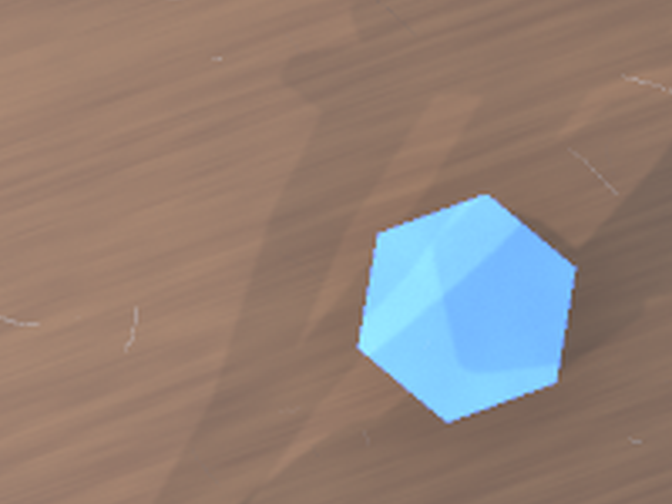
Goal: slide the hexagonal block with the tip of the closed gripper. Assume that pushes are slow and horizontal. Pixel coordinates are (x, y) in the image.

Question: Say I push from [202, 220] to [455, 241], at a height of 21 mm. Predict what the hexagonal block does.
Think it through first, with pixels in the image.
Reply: In the image, it goes mostly right.
The center of mass is at [465, 308].
The push's line passes above the center of mass.
Pushing right, above the center of mass, turns it clockwise.
Answer: It slides, and turns clockwise by about 35° (seen from above).
